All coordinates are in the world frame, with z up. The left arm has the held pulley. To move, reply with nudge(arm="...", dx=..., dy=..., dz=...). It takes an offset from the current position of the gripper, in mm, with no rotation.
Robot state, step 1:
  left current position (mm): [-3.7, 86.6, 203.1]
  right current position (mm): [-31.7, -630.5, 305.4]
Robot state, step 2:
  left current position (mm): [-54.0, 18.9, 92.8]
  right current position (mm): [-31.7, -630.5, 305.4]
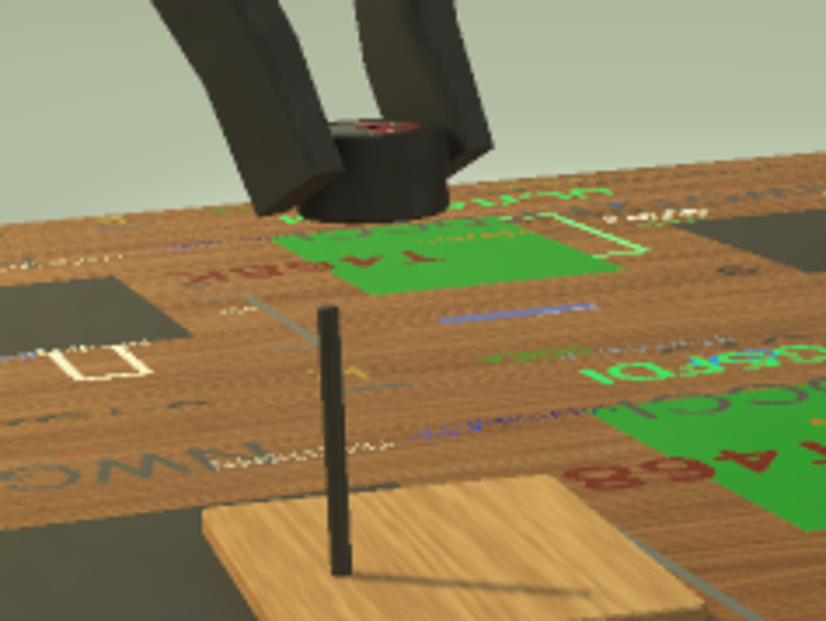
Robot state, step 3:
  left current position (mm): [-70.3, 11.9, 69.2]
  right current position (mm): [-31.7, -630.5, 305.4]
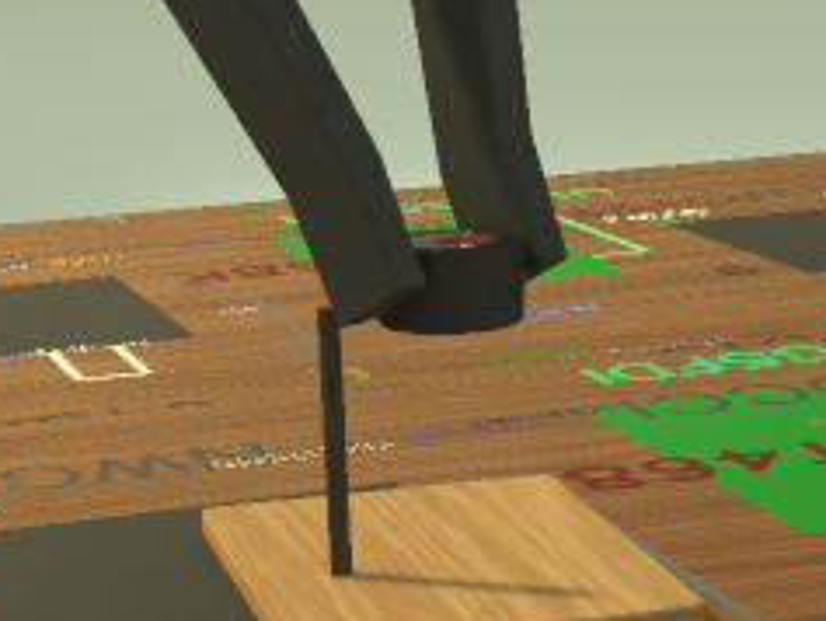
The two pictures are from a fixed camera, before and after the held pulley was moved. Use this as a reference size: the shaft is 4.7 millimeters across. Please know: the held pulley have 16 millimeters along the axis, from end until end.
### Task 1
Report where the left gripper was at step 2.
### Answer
[-54.0, 18.9, 92.8]
